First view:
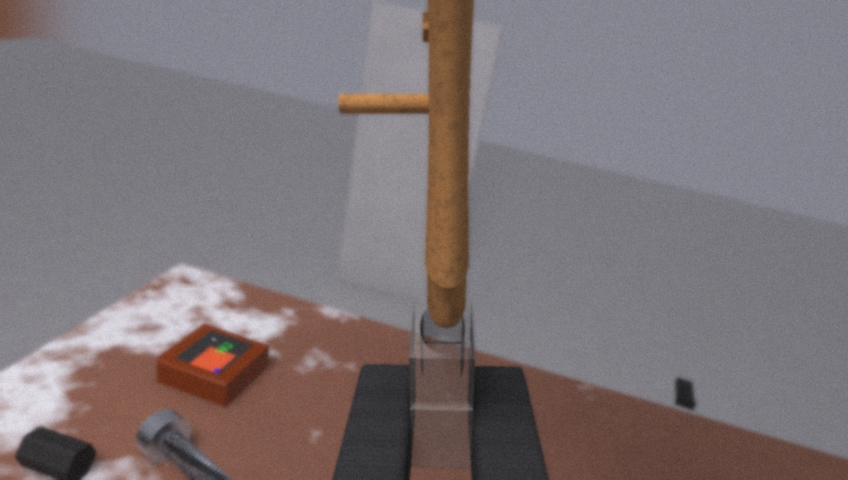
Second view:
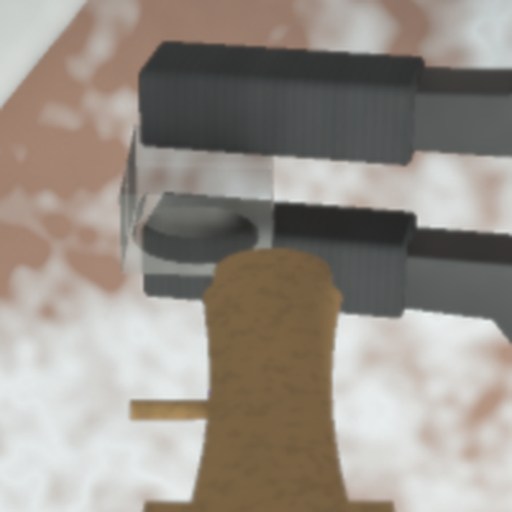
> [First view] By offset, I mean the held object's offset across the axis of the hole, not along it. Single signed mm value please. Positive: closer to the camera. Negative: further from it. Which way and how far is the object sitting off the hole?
8.8

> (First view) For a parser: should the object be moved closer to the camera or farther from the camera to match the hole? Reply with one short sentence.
It should be moved farther from the camera.

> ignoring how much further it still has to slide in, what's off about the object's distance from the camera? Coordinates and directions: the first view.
it's too close
